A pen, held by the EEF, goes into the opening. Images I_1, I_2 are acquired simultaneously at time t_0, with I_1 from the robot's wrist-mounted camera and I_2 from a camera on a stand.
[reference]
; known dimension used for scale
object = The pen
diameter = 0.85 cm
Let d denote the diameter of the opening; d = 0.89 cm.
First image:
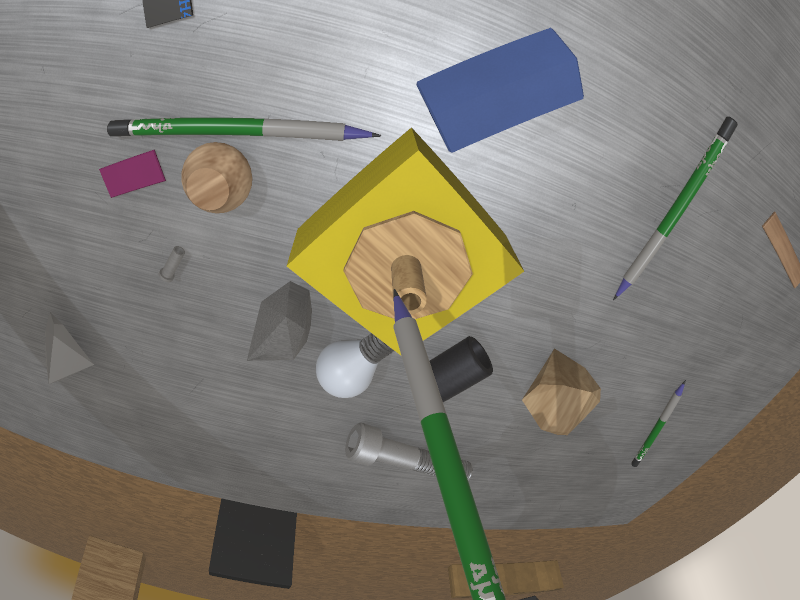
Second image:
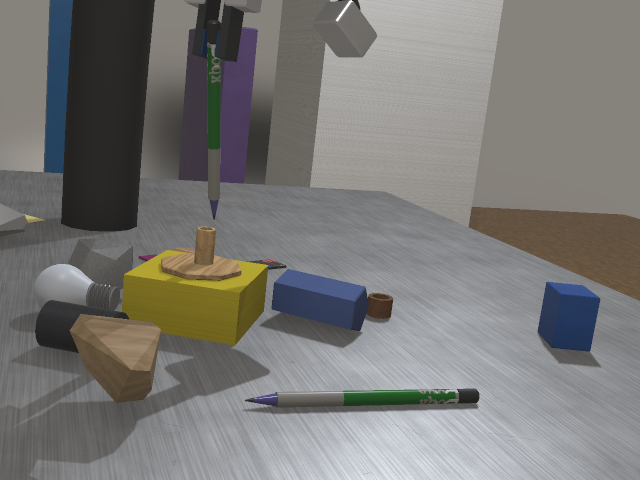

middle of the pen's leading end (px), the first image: (394, 289)
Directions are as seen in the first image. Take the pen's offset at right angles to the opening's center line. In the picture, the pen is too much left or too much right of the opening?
Too much left
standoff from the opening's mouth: 5 mm
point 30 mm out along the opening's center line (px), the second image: (209, 186)
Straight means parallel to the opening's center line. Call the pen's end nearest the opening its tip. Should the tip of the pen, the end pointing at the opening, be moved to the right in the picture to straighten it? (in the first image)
Yes
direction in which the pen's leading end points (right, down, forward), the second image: [-0.06, 0.89, 0.46]
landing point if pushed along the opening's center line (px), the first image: (393, 282)
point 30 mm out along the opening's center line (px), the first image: (416, 354)
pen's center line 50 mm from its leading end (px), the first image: (429, 405)
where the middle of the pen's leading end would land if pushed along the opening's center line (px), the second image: (213, 226)
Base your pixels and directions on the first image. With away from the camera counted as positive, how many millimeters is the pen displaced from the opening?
-10 mm
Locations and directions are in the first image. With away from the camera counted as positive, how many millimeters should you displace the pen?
10 mm
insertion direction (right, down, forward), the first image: [-0.05, -0.61, 0.79]
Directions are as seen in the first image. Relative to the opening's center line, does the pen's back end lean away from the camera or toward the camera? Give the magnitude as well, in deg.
away, 12°
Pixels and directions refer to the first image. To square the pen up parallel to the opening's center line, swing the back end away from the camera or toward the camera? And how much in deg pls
toward, 12°
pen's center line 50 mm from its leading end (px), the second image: (214, 154)
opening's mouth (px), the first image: (410, 301)
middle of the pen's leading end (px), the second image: (214, 219)
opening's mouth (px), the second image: (206, 228)
